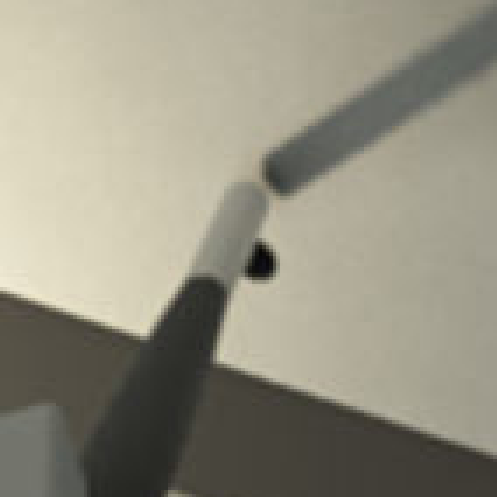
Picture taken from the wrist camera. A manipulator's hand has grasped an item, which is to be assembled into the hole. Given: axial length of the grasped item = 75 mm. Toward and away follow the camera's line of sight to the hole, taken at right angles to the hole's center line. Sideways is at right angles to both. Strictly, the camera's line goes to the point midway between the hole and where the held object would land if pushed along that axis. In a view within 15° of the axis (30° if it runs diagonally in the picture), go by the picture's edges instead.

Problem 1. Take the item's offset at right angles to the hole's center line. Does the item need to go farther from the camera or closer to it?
Farther from the camera, by 4.8 mm.
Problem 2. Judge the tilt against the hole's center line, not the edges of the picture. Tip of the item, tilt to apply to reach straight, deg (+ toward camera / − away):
10°
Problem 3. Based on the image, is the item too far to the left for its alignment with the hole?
Yes
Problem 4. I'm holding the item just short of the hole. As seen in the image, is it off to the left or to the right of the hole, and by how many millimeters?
To the left, 3.4 mm
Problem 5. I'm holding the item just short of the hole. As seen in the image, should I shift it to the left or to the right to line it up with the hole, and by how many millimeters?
To the right, 3.4 mm
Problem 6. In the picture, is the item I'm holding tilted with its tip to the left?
Yes
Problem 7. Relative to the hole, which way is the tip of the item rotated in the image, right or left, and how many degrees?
Left, 9 degrees
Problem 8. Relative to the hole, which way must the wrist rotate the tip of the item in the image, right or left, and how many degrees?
Right, 9 degrees
